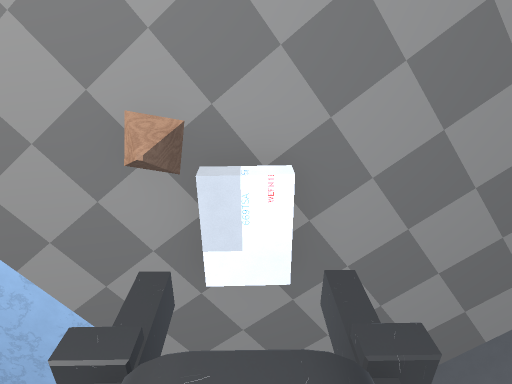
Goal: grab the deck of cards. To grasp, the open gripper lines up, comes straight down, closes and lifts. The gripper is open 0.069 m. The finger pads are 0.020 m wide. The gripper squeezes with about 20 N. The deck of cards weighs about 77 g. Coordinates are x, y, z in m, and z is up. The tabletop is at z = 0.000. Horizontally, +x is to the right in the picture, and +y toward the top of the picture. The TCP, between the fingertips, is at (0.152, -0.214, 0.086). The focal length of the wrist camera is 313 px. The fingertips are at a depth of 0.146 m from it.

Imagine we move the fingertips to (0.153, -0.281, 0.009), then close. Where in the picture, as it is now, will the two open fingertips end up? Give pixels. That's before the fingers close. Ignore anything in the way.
(204, 287) and (293, 286)

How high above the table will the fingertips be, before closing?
0.009 m

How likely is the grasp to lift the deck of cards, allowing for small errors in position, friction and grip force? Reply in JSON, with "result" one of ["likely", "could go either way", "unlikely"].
{"result": "could go either way"}

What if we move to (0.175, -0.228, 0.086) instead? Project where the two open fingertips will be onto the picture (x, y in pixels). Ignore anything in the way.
(224, 307) and (365, 306)

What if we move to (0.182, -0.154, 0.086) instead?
(233, 164) and (408, 164)

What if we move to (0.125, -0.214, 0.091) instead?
(108, 295) and (262, 293)

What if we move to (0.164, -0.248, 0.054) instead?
(211, 294) and (324, 293)

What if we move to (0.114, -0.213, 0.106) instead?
(65, 321) and (237, 318)

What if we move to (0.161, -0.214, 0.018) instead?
(208, 215) and (311, 215)

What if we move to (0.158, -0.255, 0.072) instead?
(197, 327) and (320, 325)
